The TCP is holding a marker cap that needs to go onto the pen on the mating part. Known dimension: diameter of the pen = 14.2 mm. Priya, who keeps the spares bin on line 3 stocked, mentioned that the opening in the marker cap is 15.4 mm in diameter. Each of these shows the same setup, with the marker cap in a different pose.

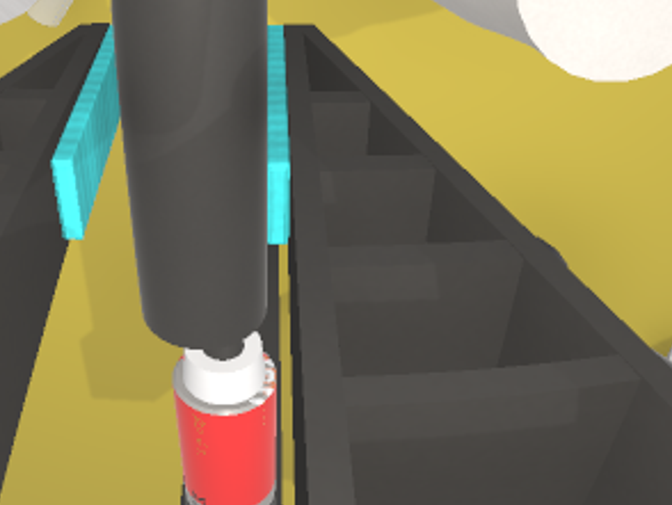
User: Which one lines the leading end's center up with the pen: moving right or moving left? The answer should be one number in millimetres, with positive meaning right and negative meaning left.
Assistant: 2.6
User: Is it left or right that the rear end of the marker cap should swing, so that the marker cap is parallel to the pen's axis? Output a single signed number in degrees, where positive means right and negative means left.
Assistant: 0
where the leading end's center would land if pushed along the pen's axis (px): [207, 352]
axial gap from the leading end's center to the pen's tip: 10.1 mm

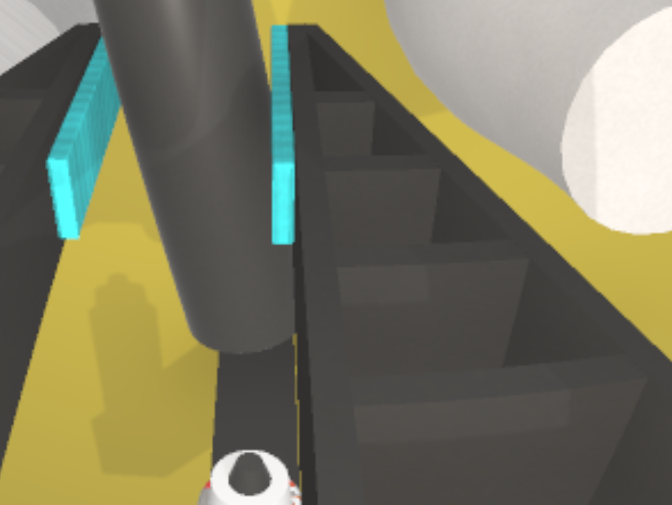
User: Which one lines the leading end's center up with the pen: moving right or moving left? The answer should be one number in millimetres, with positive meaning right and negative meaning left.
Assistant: -0.5
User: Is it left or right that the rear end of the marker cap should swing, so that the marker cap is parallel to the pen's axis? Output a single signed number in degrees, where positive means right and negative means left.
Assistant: 10
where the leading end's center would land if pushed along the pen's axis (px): [251, 431]
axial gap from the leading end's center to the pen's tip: 28.1 mm
